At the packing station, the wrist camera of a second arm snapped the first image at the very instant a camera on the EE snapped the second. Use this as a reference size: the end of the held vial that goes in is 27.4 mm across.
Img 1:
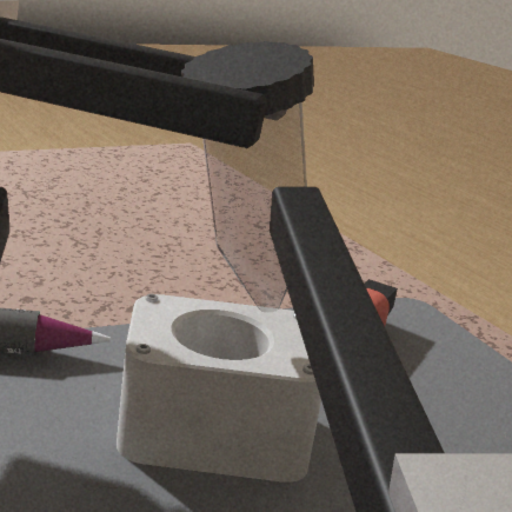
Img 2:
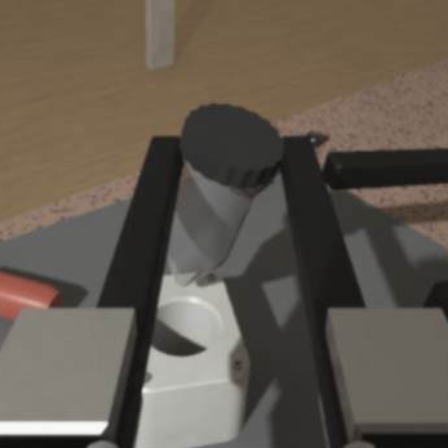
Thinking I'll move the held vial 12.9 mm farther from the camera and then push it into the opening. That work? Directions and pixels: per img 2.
No. That move goes the wrong way. Swing the held vial's top 12 degrees left and 11 degrees farther from the camera, pivoting on its bottom. Move the held vial 12.9 mm closer to the camera. Then guide it straight in.

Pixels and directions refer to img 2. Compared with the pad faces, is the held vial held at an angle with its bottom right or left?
Left
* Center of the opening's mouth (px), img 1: (222, 333)
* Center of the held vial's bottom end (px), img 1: (269, 306)
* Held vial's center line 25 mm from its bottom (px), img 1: (262, 236)
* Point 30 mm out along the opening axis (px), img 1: (234, 245)
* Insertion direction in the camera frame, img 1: [-0.09, 0.93, 0.36]
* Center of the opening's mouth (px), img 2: (182, 324)
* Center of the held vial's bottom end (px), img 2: (182, 279)
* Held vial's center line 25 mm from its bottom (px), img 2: (197, 240)
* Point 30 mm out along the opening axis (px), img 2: (184, 266)
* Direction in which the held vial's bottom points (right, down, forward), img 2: [-0.27, 0.74, 0.62]
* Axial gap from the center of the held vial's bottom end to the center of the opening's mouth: 12.2 mm
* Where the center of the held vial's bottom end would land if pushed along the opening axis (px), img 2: (182, 302)
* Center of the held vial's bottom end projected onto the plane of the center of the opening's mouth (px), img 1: (263, 341)
